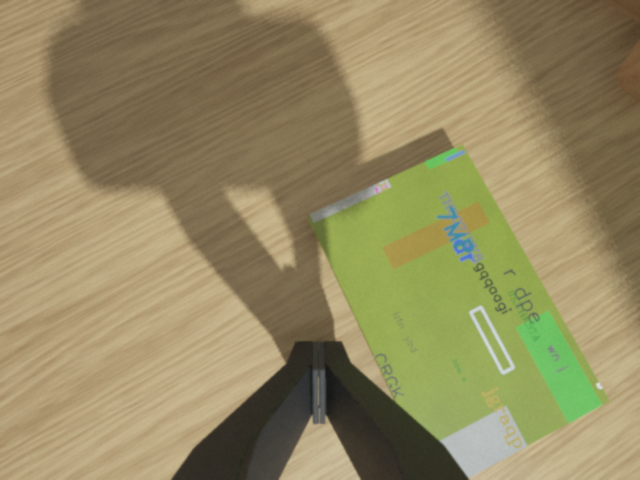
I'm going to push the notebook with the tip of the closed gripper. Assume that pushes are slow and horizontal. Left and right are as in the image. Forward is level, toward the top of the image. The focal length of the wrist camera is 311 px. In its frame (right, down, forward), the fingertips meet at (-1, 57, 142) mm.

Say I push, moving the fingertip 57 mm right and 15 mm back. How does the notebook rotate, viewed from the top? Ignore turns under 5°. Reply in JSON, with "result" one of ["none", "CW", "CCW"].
{"result": "CCW"}

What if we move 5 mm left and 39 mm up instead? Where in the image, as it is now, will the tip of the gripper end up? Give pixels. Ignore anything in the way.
(302, 392)

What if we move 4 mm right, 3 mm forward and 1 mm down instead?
(326, 358)

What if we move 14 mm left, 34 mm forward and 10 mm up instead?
(286, 289)

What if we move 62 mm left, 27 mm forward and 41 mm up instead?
(135, 311)

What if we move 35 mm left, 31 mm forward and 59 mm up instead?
(197, 298)

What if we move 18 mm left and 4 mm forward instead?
(278, 356)

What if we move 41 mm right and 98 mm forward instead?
(399, 160)
